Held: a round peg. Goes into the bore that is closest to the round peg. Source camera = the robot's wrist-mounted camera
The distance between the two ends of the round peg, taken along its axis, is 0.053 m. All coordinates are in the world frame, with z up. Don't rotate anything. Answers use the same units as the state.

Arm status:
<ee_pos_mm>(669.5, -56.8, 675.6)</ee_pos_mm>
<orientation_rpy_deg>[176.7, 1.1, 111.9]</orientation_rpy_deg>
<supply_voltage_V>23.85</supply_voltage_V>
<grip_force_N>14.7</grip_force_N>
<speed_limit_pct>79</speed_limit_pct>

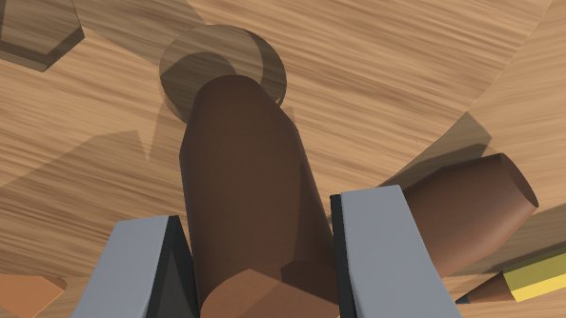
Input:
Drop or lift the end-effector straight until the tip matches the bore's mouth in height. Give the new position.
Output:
(669.5, -56.8, 667.2)
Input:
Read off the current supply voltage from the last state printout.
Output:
23.85 V
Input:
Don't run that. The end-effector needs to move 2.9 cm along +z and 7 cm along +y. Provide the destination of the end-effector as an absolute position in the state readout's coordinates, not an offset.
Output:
(669.5, 13.2, 704.6)
